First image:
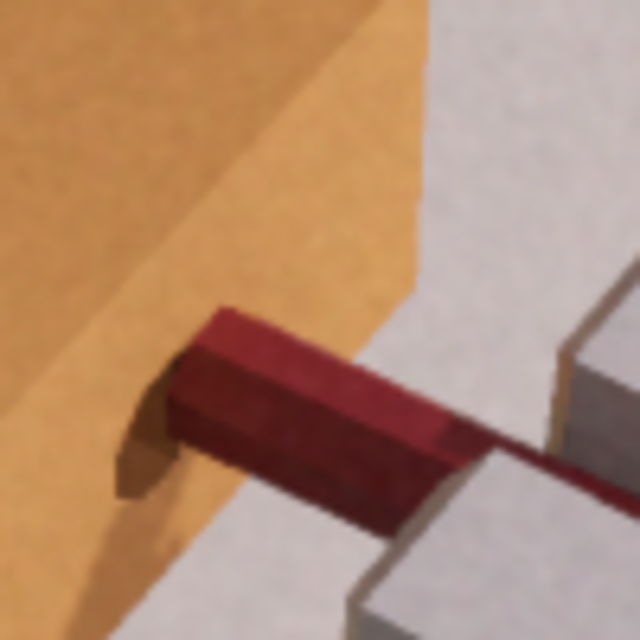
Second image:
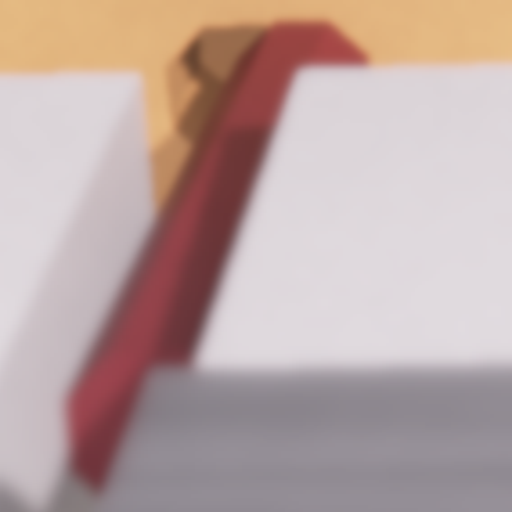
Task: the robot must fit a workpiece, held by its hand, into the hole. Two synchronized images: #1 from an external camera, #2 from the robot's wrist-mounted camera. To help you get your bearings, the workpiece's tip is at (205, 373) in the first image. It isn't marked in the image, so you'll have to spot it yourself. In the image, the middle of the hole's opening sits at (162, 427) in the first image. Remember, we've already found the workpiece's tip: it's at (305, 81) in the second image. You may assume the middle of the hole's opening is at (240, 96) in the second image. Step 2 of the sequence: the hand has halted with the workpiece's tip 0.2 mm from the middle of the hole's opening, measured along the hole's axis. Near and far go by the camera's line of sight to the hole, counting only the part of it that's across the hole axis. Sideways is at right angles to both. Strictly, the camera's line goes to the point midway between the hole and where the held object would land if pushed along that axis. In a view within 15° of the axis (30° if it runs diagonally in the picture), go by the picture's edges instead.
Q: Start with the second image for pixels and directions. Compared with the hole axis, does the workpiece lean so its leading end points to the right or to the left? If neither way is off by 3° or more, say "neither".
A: neither

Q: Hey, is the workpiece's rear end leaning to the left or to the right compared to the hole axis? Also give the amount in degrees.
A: 1° left

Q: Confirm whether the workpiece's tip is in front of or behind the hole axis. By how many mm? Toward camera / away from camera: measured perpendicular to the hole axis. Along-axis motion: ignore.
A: 2.1 mm in front

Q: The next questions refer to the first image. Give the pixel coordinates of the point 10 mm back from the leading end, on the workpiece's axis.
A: (388, 460)

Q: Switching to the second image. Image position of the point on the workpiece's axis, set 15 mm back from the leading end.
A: (245, 219)

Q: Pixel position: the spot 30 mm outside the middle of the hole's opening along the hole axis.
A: (92, 429)

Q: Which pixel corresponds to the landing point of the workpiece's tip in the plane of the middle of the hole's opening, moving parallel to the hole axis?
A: (305, 80)

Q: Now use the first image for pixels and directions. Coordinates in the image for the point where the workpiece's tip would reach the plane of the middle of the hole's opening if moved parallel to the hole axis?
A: (201, 371)
